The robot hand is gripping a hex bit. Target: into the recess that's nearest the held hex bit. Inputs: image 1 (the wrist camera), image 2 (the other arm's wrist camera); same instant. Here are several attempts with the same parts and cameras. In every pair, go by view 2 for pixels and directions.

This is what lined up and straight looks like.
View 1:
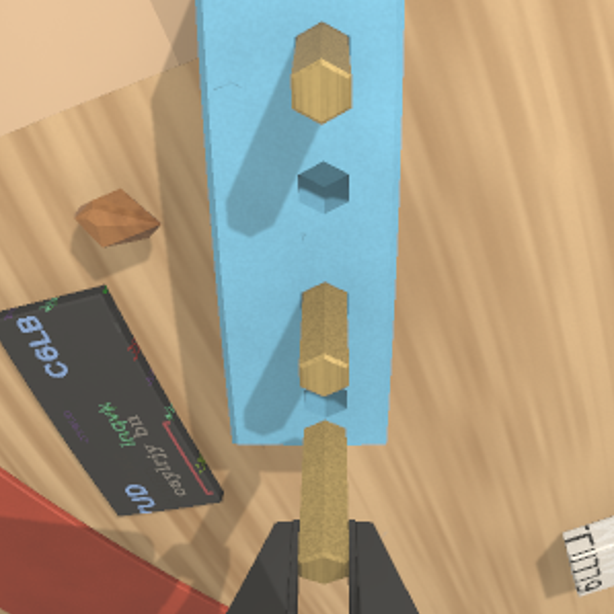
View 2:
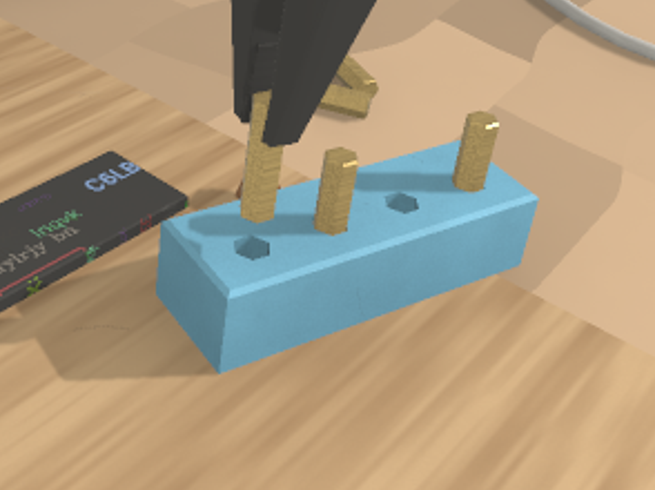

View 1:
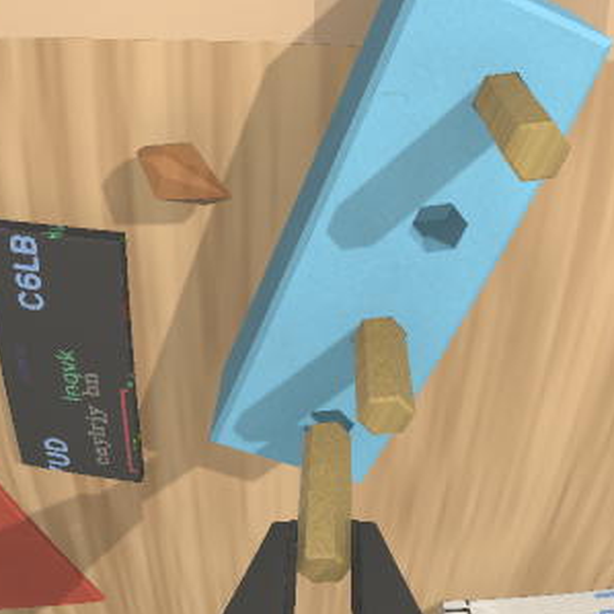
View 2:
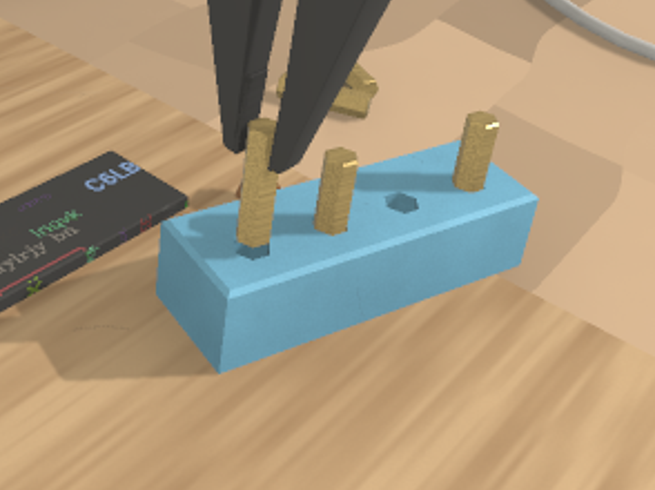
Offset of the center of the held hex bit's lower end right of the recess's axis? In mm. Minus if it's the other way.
0
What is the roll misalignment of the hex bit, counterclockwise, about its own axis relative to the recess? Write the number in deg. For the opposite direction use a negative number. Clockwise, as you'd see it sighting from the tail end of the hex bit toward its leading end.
0.0
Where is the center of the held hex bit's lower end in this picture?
(252, 238)

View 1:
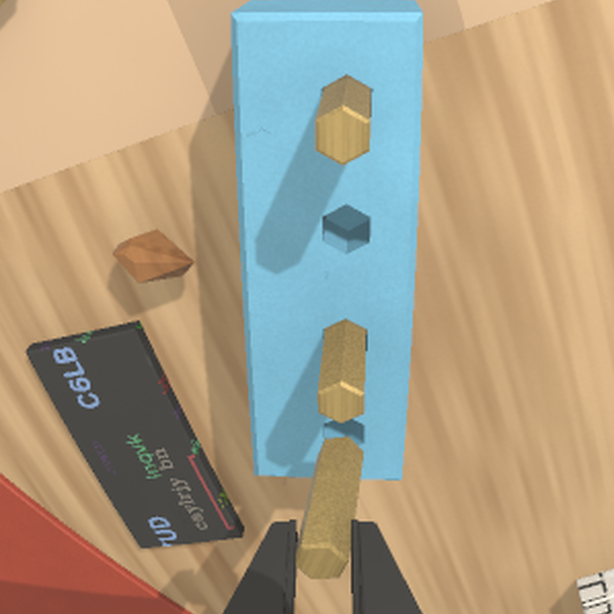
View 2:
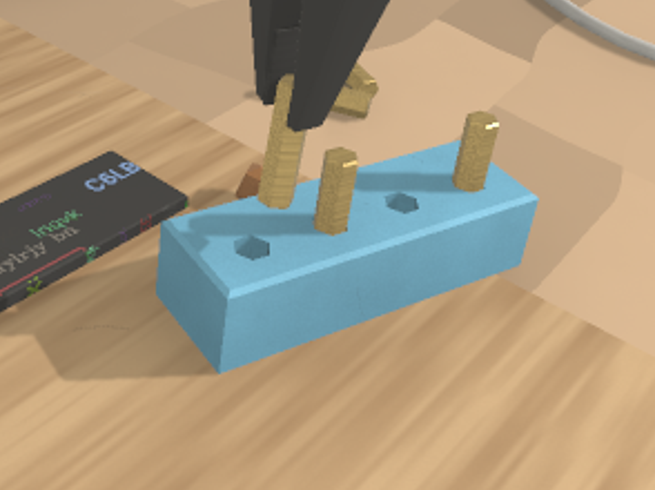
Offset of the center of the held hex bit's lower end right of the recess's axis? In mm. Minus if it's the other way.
4
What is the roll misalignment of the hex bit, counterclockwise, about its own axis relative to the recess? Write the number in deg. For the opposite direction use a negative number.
-18.7
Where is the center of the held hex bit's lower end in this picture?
(274, 201)

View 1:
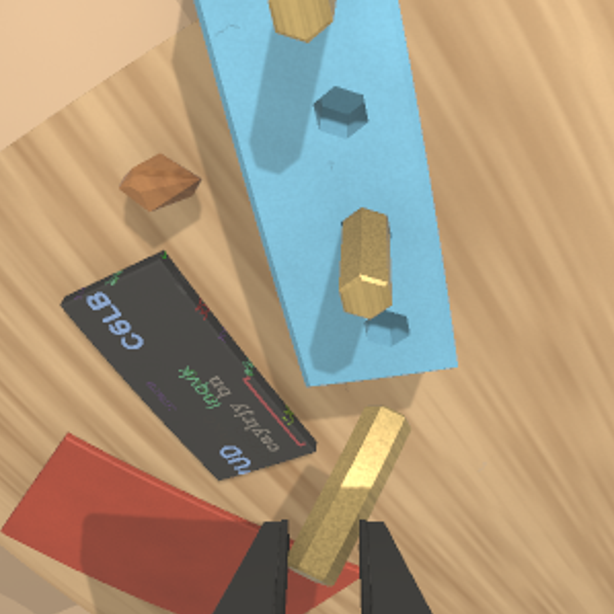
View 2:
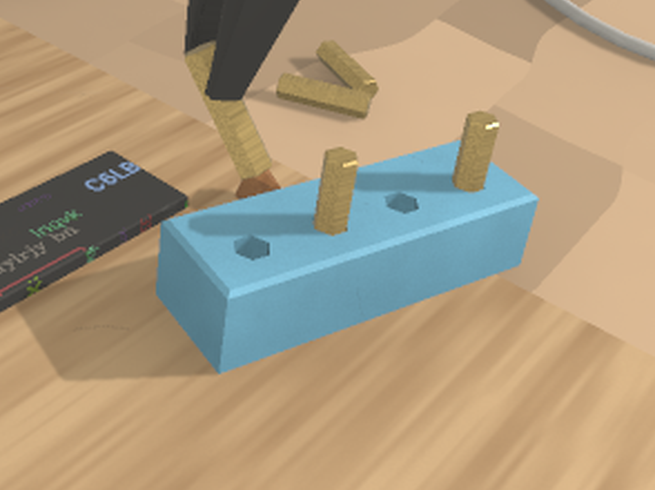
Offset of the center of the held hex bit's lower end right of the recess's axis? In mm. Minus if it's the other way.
-1
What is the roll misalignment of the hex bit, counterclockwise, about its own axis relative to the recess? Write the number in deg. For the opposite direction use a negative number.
3.2
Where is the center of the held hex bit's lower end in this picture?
(257, 171)

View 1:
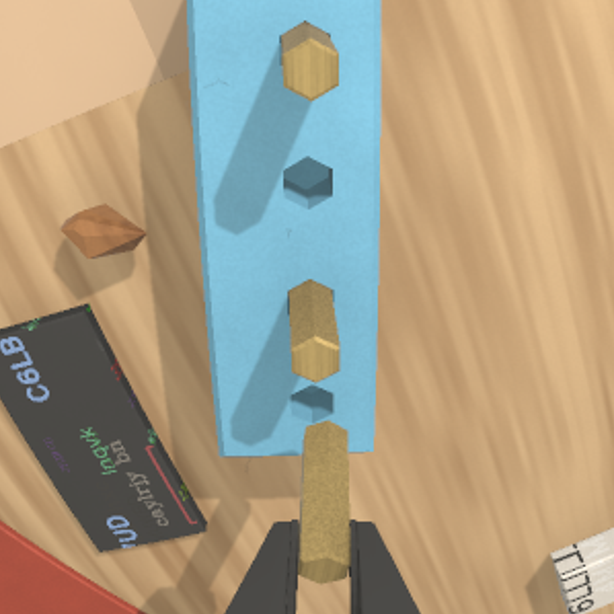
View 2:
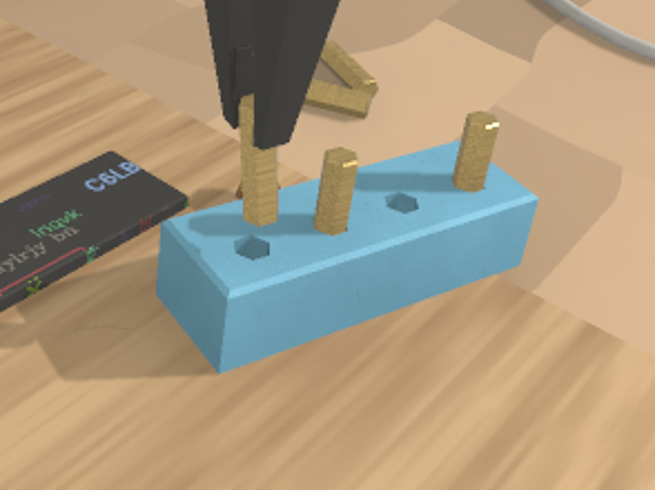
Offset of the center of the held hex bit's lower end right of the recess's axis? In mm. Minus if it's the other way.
1
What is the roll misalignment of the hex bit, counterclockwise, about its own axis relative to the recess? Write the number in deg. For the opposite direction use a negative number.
-7.9
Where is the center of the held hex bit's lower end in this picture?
(261, 217)
